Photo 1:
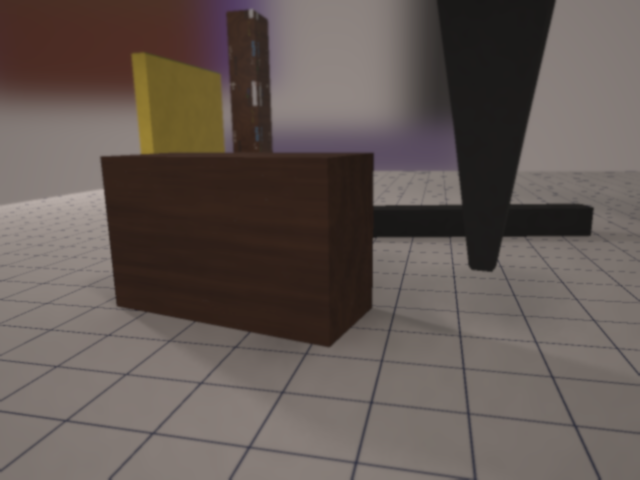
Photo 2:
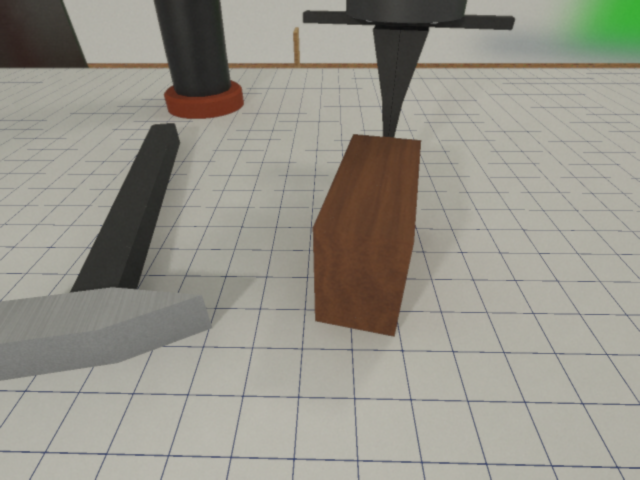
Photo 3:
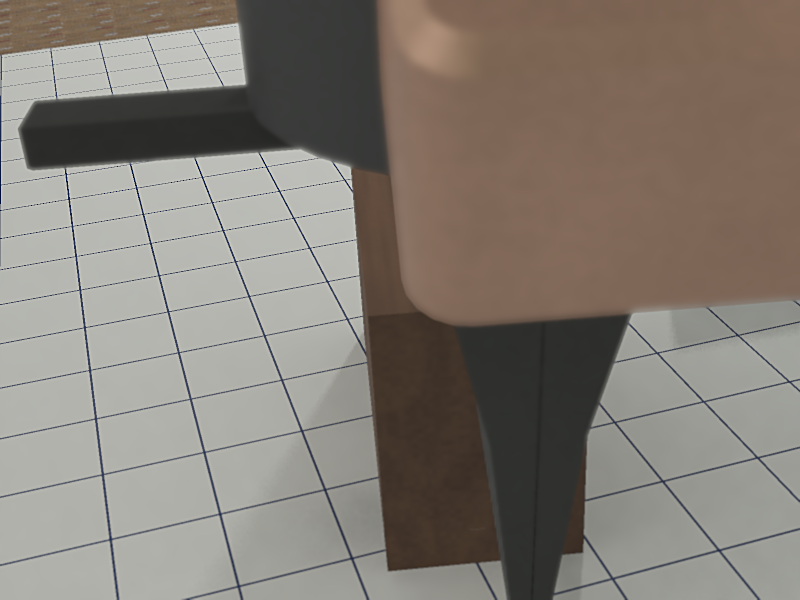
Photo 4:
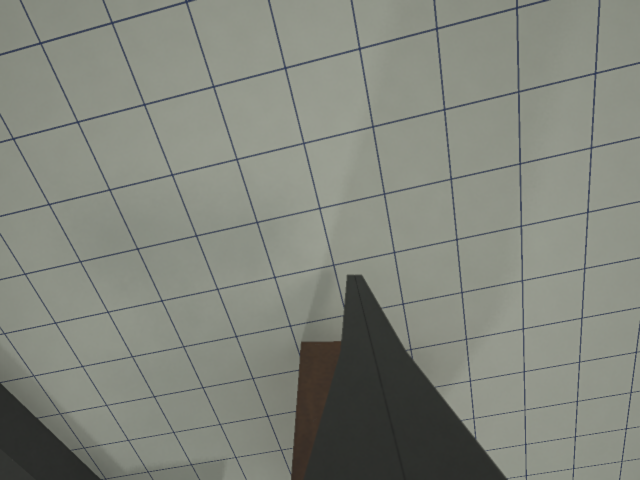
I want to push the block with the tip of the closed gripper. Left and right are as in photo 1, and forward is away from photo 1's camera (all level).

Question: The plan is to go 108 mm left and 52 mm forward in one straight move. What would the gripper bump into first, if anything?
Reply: The block
